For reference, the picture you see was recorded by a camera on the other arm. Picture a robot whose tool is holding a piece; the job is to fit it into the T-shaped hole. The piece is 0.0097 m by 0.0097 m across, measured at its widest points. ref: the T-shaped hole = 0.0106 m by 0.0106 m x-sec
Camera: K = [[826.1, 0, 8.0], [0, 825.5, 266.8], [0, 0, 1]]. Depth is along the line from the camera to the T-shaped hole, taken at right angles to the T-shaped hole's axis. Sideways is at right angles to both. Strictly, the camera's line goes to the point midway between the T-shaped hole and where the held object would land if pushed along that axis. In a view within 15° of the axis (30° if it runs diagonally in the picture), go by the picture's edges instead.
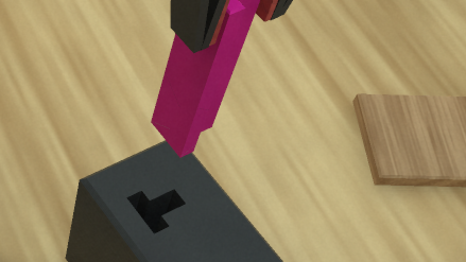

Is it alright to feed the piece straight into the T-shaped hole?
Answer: Yes. It's lined up and straight, so slide it straight in.
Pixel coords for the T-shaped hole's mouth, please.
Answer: (160,205)
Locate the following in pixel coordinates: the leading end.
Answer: (185,131)
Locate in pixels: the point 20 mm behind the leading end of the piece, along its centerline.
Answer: (211,56)
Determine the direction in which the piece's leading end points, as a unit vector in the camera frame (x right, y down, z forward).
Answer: [-0.03, 0.49, 0.87]
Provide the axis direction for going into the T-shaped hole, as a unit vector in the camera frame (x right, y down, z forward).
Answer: [-0.03, 0.49, 0.87]
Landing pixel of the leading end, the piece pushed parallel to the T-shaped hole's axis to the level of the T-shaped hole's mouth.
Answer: (160,205)
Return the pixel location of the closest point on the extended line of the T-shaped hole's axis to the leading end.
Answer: (185,131)
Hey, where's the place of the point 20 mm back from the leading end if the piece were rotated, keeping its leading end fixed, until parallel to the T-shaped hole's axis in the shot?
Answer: (211,56)
